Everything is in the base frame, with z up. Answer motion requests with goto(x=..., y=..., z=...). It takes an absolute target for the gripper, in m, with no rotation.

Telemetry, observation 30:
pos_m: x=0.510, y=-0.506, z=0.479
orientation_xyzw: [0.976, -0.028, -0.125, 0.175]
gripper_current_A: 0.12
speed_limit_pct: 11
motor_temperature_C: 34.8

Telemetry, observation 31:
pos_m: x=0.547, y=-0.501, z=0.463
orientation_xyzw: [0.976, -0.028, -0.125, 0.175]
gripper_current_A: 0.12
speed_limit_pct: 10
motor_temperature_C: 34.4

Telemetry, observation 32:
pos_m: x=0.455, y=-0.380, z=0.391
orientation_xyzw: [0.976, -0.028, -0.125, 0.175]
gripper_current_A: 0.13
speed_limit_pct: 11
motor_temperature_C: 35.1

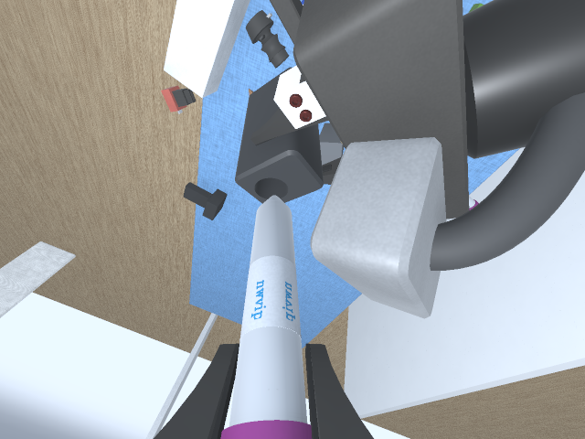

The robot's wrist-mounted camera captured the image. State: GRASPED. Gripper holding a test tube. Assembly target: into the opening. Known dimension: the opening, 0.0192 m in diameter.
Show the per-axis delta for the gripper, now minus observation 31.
x=-0.092, y=0.121, z=-0.072
